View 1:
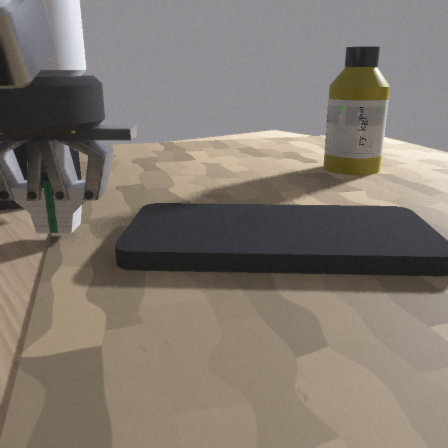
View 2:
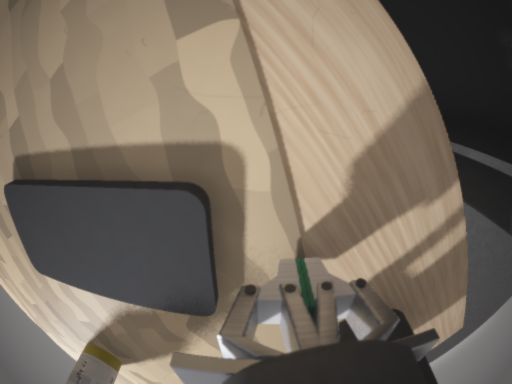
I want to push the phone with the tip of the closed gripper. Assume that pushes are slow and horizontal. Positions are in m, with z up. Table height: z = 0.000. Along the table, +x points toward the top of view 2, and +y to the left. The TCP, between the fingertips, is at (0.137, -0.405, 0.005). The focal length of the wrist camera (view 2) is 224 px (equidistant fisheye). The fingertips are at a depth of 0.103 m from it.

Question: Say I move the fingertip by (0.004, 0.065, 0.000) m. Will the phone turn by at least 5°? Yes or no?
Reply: No

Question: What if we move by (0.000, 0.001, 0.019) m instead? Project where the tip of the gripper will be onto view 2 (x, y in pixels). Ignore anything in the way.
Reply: (301, 300)

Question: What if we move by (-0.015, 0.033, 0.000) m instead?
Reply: (232, 291)
